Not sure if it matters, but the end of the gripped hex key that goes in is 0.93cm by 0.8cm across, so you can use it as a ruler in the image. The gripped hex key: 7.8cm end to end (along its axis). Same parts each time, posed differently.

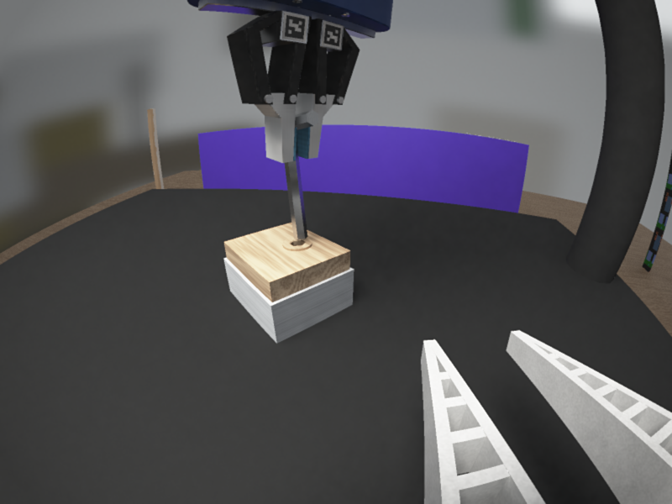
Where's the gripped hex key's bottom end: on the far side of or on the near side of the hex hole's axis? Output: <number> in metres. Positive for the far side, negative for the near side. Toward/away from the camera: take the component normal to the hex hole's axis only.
0.0016

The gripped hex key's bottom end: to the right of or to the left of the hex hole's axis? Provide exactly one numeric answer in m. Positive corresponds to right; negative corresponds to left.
0.0026

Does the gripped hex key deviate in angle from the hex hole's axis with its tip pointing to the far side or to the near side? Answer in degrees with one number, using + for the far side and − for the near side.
-7

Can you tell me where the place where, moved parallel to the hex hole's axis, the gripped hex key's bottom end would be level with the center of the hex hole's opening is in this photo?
(301, 241)

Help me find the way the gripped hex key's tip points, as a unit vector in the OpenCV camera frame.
[0.09, 0.94, 0.33]

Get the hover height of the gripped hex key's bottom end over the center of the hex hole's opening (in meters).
0.0021

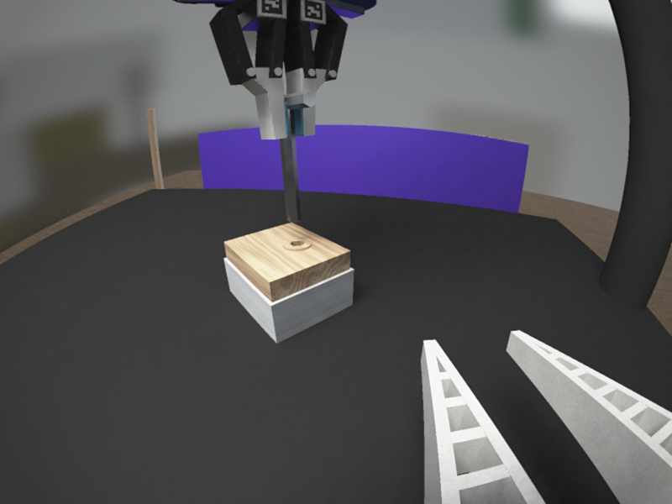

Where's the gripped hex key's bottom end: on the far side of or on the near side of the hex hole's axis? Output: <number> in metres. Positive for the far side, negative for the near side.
0.0019

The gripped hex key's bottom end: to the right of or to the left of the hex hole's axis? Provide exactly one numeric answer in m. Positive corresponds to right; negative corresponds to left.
-0.0012

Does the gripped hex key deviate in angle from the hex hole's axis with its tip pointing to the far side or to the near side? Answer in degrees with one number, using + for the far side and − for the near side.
1

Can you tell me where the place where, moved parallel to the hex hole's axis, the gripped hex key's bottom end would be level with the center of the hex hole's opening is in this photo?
(295, 241)

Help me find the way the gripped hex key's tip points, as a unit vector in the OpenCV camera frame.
[0.03, 0.89, 0.45]

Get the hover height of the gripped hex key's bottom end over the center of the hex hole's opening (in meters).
0.0149

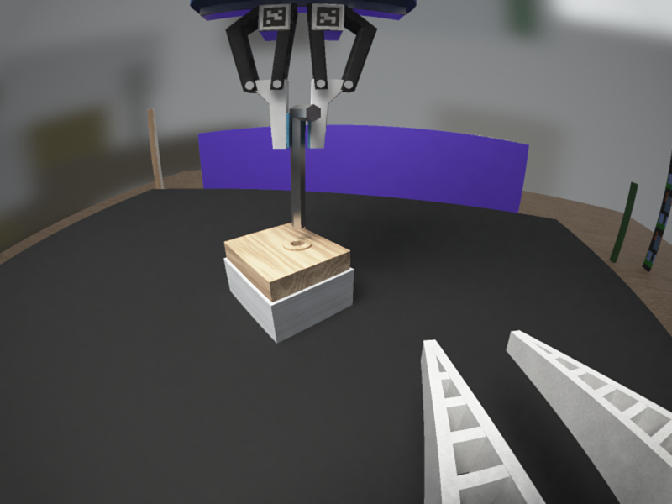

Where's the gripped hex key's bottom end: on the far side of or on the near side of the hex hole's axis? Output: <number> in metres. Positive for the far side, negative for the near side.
0.0054

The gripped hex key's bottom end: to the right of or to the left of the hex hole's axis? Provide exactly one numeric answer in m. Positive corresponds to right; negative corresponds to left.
0.0015

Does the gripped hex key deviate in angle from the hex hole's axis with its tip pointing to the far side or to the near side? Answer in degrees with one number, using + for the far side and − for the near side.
2

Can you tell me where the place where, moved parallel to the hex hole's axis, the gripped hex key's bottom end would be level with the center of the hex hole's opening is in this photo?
(299, 239)

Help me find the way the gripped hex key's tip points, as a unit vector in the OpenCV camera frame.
[-0.03, 0.88, 0.47]

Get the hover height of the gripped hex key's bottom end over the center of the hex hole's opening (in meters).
0.0087

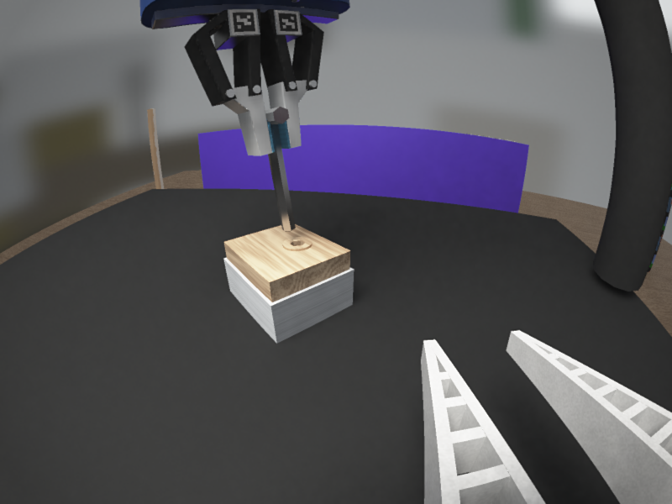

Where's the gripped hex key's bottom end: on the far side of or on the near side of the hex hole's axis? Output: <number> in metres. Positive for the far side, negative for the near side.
0.0063

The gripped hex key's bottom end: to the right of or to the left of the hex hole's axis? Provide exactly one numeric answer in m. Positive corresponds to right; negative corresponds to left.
-0.0049

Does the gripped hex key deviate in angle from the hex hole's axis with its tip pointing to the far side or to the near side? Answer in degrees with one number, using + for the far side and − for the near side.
2

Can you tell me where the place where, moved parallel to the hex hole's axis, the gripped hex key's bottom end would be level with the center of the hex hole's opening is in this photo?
(289, 239)

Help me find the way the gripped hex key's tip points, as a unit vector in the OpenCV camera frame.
[0.11, 0.87, 0.48]

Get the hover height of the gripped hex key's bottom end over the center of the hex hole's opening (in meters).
0.0073

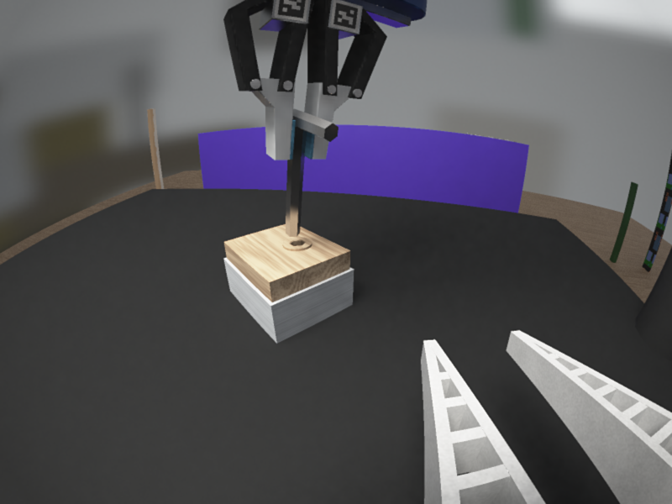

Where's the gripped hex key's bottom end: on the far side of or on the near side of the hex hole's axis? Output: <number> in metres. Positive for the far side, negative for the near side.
-0.0017

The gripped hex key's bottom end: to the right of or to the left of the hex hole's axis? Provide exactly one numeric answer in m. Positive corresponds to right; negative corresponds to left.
-0.0026

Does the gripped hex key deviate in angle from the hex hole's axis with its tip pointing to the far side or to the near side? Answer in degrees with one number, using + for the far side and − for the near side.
15

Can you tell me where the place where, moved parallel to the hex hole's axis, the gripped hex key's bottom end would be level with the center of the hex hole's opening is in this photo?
(293, 244)

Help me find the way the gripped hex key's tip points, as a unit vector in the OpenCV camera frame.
[-0.12, 0.76, 0.64]

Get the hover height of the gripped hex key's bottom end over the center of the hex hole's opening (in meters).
0.0073

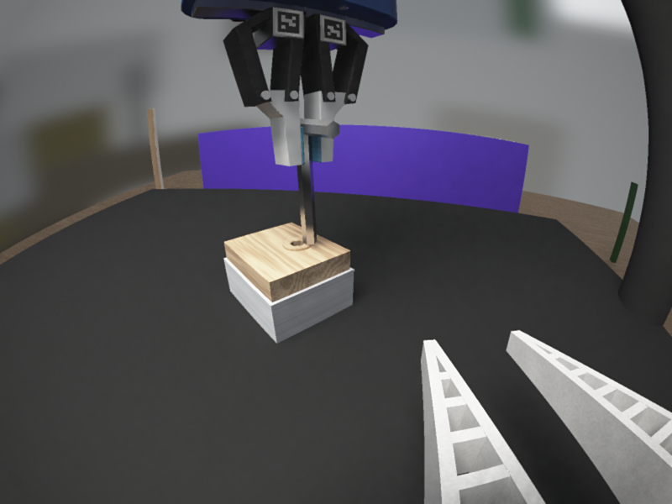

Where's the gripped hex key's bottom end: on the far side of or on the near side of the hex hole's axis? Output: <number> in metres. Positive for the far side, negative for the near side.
-0.0019

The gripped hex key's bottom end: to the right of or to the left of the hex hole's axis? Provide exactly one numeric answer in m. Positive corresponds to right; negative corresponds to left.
0.0083

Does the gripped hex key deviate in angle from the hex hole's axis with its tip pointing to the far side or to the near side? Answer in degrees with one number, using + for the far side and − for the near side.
5

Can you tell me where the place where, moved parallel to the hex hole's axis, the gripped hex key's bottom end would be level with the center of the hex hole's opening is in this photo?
(310, 243)

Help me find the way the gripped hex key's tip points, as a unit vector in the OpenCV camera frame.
[0.02, 0.85, 0.52]

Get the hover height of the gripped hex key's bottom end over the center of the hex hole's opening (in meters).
0.0005
